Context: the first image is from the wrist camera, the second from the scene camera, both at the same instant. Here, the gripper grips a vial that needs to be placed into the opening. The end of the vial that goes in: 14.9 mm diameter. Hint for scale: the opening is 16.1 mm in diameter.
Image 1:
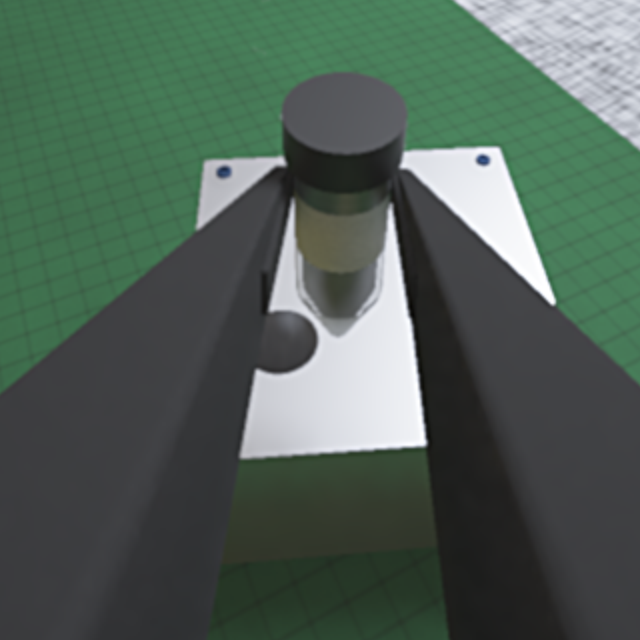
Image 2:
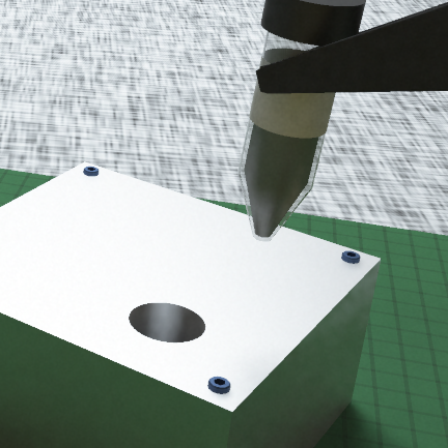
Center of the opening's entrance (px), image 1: [280, 340]
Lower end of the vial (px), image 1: [337, 328]
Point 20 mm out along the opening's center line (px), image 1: [276, 276]
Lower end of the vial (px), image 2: [261, 237]
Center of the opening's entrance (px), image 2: [166, 321]
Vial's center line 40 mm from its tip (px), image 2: [303, 53]
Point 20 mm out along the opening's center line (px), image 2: [177, 237]
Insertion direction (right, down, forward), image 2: [-0.05, 0.92, 0.39]
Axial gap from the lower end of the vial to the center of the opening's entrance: 20.4 mm
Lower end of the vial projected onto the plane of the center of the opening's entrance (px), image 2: [248, 322]
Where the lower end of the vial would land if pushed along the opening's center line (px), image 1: [338, 394]
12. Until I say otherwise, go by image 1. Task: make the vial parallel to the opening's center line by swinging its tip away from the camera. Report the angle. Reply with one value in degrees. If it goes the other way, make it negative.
-3
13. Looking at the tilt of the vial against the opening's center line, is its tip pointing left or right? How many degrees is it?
Left, 1°
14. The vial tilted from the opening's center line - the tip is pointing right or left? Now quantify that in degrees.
Left, 1°
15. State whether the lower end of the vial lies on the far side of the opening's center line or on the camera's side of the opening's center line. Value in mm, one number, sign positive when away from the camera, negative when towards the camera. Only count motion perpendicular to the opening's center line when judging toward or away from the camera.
-13.3
